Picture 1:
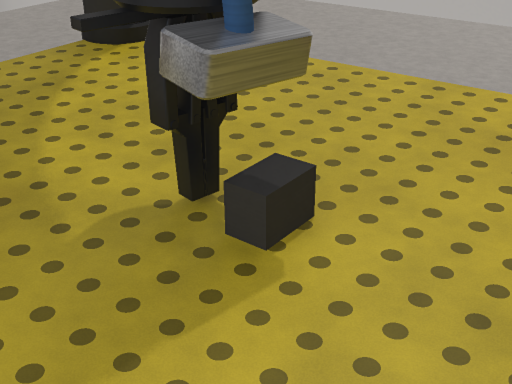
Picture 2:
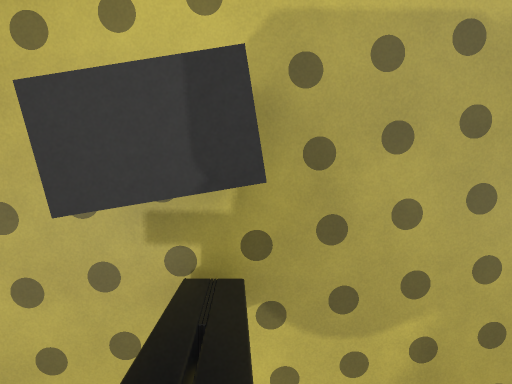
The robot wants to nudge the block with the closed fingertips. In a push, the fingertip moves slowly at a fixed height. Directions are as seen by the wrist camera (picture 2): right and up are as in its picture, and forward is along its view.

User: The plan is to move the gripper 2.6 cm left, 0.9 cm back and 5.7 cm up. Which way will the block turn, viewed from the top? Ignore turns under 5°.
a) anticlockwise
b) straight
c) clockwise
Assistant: c
